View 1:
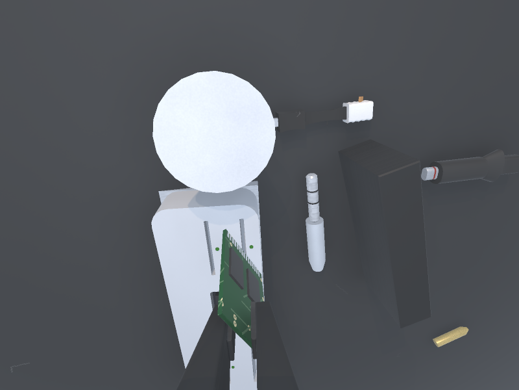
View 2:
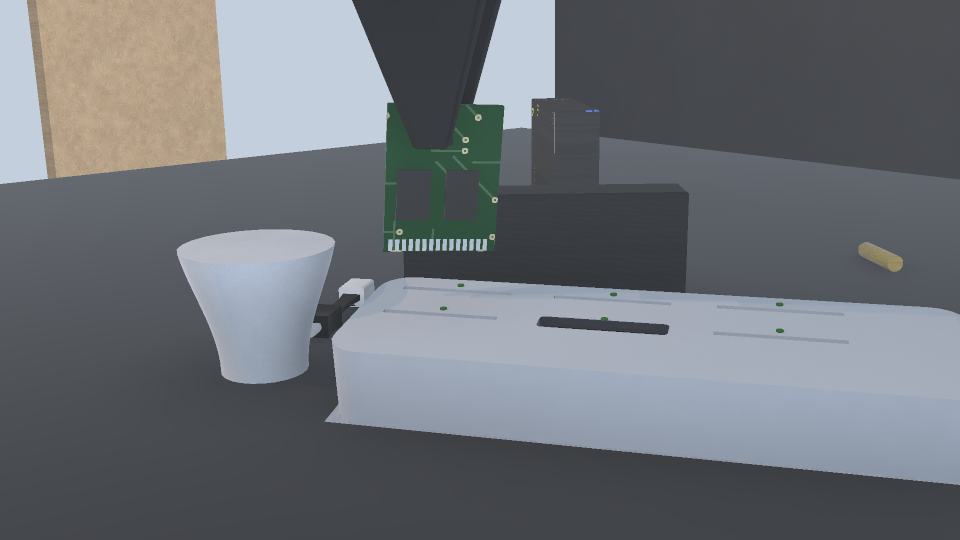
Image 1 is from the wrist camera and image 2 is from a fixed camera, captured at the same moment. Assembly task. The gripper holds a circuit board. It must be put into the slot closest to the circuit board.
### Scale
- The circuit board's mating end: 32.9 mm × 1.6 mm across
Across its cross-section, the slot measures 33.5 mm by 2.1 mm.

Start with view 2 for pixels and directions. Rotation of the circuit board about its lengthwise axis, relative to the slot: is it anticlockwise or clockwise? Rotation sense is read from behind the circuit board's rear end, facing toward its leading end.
anticlockwise
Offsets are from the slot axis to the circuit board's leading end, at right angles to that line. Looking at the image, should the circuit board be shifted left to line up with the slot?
No
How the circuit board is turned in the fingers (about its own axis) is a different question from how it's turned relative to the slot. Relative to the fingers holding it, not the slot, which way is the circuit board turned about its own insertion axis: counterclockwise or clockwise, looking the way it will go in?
Counterclockwise
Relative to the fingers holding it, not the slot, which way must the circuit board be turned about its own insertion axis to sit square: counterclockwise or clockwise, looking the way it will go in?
Clockwise
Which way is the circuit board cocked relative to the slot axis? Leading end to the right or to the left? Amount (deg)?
left, 6°
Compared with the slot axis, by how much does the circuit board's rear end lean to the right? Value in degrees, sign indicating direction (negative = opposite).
+6
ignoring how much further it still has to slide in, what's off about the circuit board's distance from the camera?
it's too far
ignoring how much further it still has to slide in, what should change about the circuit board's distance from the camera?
make it closer
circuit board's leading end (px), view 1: (243, 253)
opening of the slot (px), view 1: (243, 247)
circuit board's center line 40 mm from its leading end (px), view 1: (245, 330)
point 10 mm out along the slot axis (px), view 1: (243, 259)
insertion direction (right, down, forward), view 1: [-0.04, -0.41, 0.91]
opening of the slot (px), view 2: (457, 290)
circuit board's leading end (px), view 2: (438, 250)
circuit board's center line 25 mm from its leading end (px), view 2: (443, 168)
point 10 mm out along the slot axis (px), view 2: (455, 259)
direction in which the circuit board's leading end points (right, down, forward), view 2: [-0.06, 0.93, 0.35]
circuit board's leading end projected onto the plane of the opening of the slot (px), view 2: (441, 289)
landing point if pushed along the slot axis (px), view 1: (243, 238)
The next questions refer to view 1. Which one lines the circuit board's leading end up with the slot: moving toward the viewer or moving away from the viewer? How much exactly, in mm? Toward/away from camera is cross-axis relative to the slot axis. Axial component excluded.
away, 5.0 mm
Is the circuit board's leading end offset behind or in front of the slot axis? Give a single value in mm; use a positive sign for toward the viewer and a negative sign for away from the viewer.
+5.0
